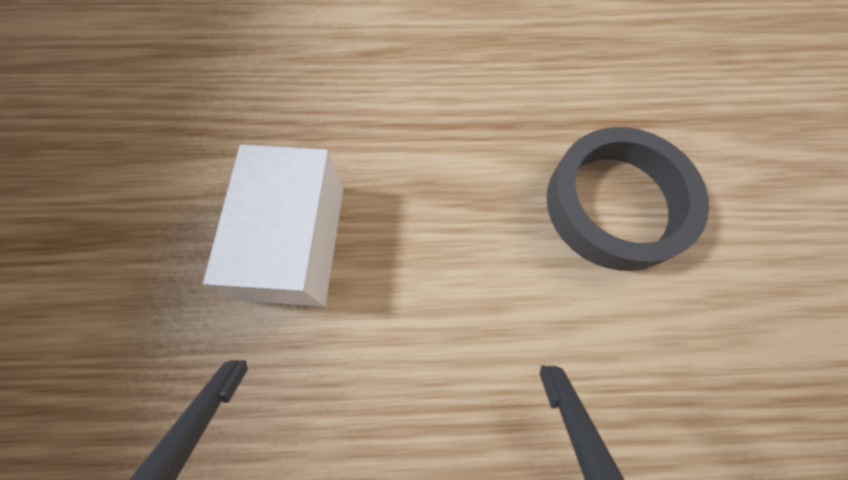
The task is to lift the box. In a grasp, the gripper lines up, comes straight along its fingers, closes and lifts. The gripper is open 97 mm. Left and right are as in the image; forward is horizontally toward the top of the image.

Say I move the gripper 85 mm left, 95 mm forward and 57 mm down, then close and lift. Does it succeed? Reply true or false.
false

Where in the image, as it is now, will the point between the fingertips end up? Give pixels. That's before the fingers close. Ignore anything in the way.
(253, 189)

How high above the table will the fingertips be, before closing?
64 mm

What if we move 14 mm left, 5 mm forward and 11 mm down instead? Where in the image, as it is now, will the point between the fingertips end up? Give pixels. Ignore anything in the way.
(358, 354)

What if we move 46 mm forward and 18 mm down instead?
(399, 252)

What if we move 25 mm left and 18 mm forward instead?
(324, 311)

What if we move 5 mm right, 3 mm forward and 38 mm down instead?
(412, 360)
